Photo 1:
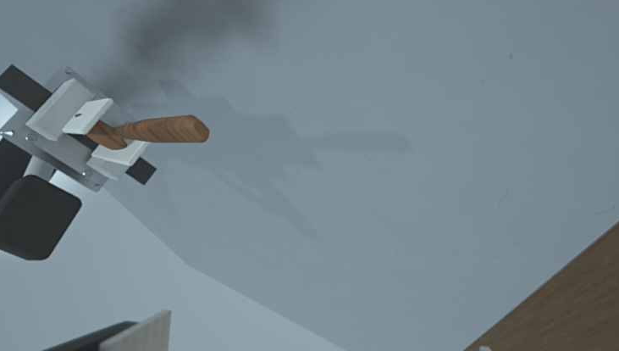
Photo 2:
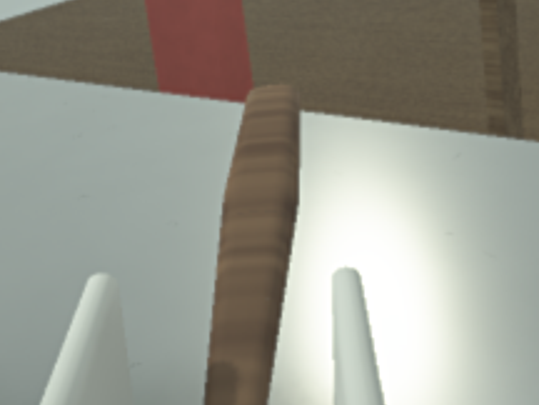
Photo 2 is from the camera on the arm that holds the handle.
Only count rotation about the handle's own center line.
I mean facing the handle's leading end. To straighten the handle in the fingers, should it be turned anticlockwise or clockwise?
Anticlockwise

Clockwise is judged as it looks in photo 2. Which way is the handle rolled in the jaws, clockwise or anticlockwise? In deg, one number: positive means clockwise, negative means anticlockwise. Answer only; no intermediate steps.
-4

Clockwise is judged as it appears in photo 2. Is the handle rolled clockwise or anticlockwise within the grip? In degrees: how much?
Anticlockwise, 4°
